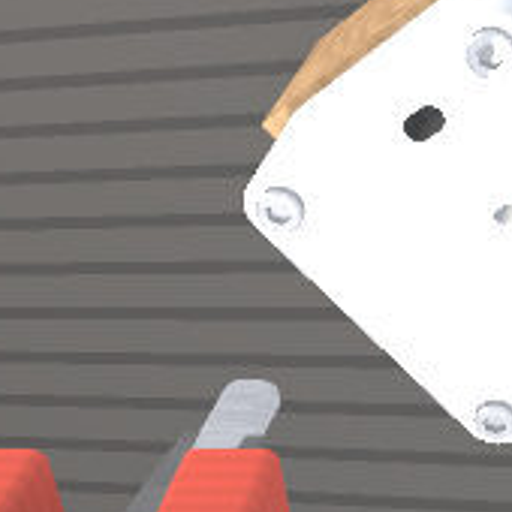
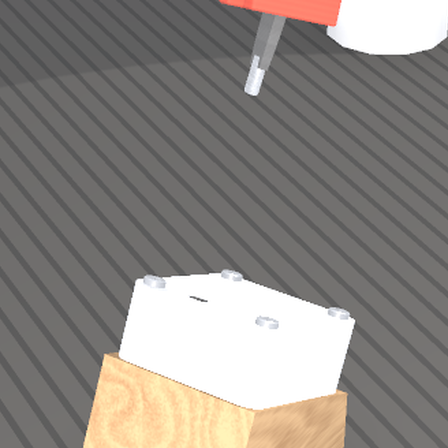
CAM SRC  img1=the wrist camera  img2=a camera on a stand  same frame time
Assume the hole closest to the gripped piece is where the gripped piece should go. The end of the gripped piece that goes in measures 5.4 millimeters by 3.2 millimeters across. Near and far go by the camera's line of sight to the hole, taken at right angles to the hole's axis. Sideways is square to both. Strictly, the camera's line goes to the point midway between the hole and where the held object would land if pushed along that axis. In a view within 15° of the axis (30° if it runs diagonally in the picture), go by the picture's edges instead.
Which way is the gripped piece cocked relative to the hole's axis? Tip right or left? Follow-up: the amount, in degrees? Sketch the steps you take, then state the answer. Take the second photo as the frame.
Tip at (250, 93)
20 mm back along its center line: (271, 23)
If it were straight, that would be at (268, 22)
The difference has a component of 3.6 px right
At about 3.59 px/mm, that's 3.6 / 3.59 = 1.0 mm
Its rear end leans asin(1.0 / 20) = 3° that way, so its tip points left
Final answer: Left, 3 deg
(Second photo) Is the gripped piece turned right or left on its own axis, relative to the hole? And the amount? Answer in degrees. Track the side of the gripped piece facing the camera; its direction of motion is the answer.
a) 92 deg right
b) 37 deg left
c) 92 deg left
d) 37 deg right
b
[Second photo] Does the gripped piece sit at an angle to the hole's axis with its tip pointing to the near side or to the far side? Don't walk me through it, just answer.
Far side
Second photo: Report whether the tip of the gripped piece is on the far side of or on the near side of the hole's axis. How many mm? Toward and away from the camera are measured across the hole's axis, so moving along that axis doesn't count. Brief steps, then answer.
The second photo: tip at (250, 93), hole at (198, 299)
The first photo: tip at (255, 391), hole at (424, 123)
Let g be the gap along the axis, d the offset away from the second photo's camera, and s the offset to the right in the second photo
s ≈ 0.4 mm
In the second photo it looks 59.5 mm out along the axis: 0.98 g + 0.19 d = 59.5
In the first photo it looks -4.4 mm across the axis (right is positive): 1.0 d + 0.04 s = -4.4
Solving: g = 61.6 mm, d = -4.4 mm
Final answer: Near side, 4.4 mm
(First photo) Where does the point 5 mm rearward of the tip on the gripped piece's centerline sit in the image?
(236, 425)
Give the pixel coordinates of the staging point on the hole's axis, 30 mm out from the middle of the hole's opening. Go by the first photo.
(375, 236)
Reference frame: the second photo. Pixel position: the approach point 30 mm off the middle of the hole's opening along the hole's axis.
(223, 200)
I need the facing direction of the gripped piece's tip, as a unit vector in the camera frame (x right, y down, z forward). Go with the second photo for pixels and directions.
[-0.27, 0.90, 0.34]
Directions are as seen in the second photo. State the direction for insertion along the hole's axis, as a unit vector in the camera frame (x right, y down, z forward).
[-0.23, 0.92, 0.30]
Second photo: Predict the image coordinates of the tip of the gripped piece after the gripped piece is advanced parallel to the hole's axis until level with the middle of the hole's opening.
(198, 302)
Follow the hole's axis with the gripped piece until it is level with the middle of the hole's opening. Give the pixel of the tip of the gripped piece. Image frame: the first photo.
(392, 113)
